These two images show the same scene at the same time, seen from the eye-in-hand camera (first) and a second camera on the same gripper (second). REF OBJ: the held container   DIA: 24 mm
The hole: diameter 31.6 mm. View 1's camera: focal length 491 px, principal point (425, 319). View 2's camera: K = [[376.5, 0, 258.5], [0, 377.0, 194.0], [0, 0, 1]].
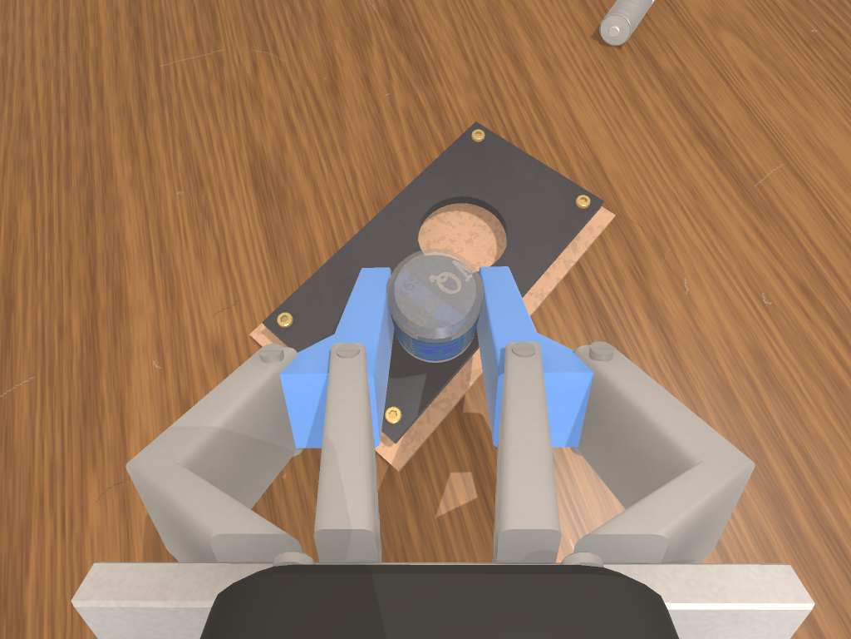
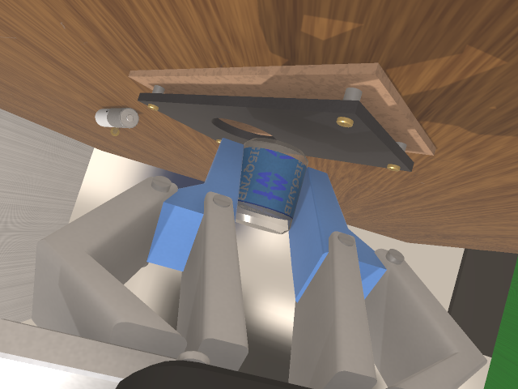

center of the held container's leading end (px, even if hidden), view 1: (435, 325)
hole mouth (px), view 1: (462, 233)
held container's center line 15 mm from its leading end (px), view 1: (435, 308)
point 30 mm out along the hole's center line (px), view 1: (467, 177)
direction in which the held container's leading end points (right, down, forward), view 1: [0.02, 0.31, 0.95]
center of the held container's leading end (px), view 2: (277, 148)
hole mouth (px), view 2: (244, 131)
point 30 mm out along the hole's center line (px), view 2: (224, 194)
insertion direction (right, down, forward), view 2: [0.29, -0.95, 0.06]
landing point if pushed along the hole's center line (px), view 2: (285, 122)
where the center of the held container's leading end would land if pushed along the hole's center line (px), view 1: (435, 337)
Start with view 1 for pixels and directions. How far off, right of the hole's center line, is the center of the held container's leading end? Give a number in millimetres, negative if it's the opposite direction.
-7.3
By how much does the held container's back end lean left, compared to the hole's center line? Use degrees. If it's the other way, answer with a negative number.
0
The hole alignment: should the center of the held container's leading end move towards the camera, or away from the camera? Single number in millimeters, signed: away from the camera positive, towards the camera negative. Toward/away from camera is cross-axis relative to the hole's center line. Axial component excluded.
39.3
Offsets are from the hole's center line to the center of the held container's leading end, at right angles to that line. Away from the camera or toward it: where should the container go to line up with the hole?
Away from it
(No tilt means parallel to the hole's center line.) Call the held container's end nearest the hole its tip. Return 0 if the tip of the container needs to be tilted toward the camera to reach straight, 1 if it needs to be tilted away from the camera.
0
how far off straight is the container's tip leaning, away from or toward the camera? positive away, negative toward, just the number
+5°
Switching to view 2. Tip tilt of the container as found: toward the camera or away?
As found, the tip is tilted 5° away from the camera.
